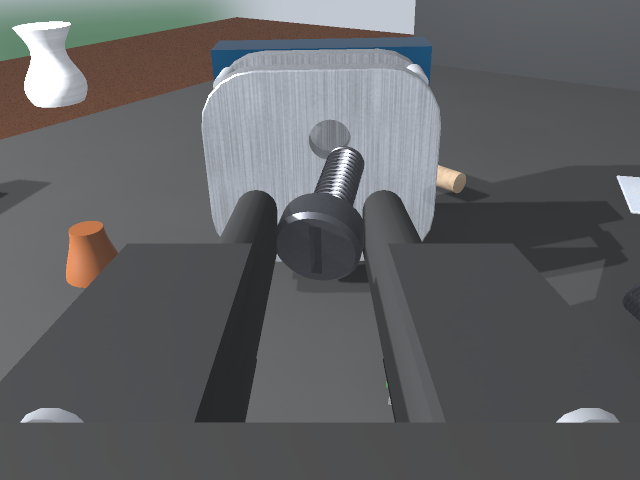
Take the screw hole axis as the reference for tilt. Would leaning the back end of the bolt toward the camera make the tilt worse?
No
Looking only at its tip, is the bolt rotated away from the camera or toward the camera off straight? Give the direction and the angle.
Toward the camera, 11°
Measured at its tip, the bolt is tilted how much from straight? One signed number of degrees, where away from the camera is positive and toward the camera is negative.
-11°
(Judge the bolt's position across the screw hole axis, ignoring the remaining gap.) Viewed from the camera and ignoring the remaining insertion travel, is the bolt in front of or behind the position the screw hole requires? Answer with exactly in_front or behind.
behind
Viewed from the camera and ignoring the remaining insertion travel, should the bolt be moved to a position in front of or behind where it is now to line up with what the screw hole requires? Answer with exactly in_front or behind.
in_front
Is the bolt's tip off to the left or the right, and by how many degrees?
The right, 12°
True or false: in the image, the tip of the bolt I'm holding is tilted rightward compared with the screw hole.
True
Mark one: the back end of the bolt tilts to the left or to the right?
left
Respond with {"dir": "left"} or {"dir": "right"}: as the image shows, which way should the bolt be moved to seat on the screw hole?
{"dir": "left"}
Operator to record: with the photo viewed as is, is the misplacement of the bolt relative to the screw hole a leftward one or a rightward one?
Rightward
